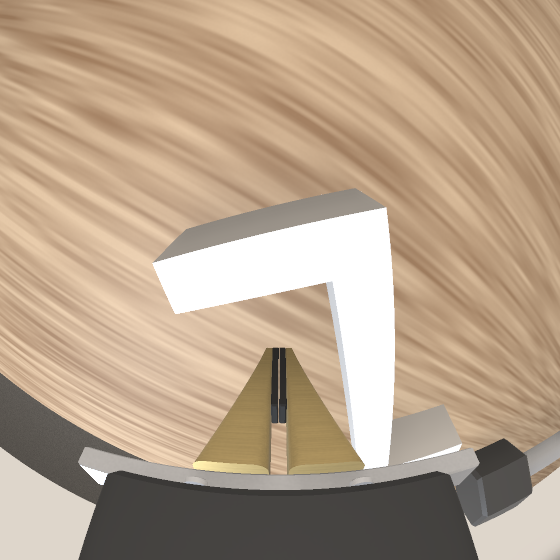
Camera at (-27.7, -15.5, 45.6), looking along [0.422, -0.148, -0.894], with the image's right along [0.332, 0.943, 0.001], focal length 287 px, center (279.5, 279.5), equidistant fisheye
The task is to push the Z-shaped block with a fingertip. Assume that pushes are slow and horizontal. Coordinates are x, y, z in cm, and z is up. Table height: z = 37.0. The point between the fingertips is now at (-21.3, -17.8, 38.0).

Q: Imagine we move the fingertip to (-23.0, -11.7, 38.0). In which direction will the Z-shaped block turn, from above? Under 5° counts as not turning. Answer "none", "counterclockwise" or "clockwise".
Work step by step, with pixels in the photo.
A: The push goes from (279, 356) to (440, 264).
In the photo, it goes mostly right.
The center of mass is at (364, 382). Projected to the push's height, it's at (362, 376).
The push's line passes above the center of mass.
Pushing right, above the center of mass, turns it clockwise.
Answer: clockwise
